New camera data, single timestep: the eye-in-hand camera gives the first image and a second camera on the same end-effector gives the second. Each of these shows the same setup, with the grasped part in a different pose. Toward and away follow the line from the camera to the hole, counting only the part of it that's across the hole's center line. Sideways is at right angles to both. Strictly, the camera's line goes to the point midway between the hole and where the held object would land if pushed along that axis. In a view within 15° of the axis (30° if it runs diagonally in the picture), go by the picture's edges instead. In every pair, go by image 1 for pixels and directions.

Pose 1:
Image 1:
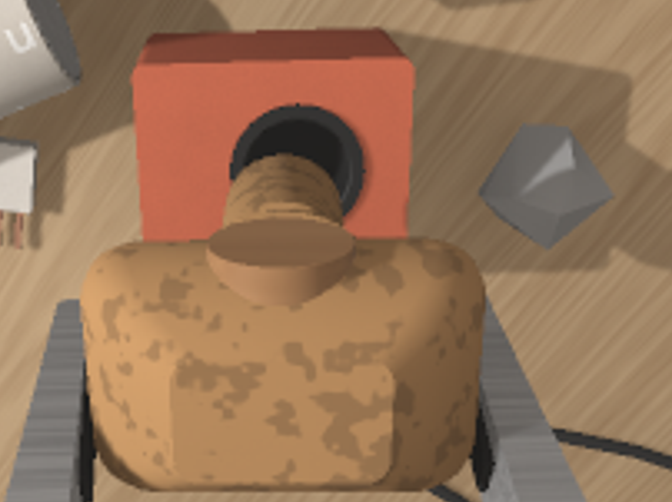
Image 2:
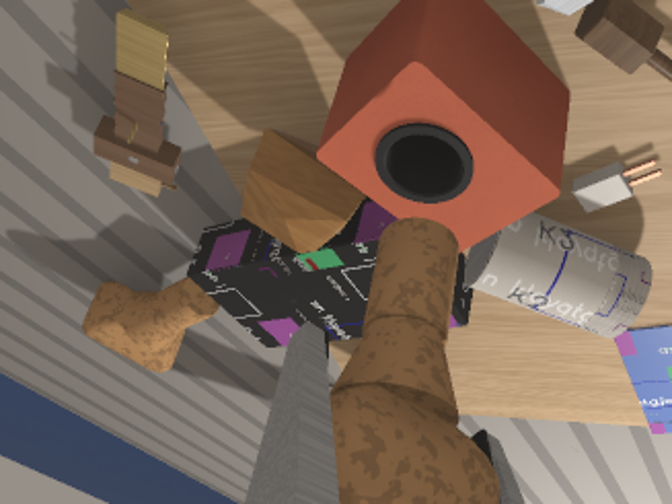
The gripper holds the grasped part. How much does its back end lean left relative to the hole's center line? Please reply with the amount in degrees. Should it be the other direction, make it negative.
3
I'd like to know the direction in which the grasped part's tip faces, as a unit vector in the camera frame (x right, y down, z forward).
[0.05, -0.43, 0.90]

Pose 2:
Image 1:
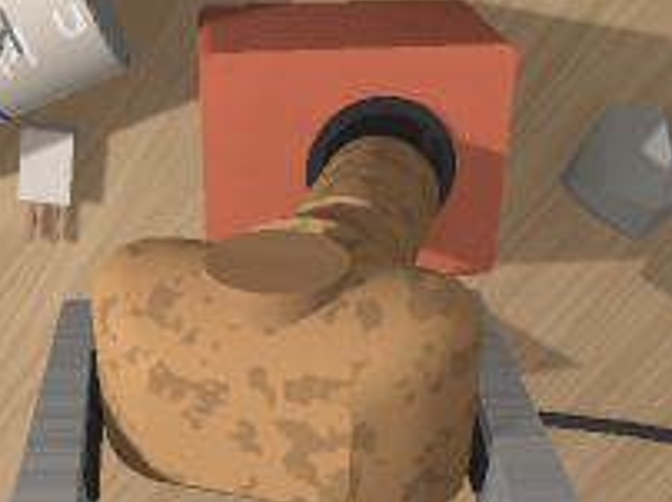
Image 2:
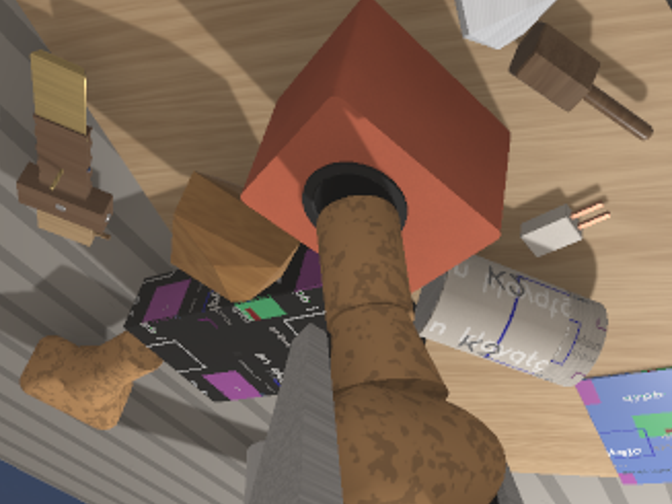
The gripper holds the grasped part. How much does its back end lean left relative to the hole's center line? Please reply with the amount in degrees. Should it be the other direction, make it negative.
19
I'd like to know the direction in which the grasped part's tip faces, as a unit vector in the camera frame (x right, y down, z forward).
[0.32, -0.49, 0.81]
